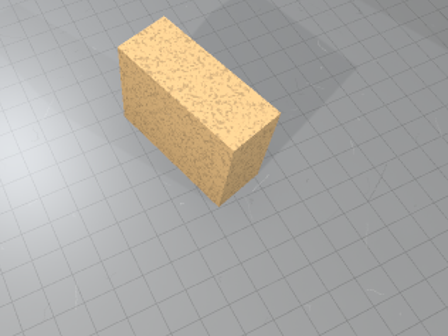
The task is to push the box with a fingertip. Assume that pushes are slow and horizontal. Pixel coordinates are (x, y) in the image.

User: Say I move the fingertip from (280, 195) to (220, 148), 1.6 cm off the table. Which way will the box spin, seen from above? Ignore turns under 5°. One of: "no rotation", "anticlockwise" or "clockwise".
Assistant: no rotation
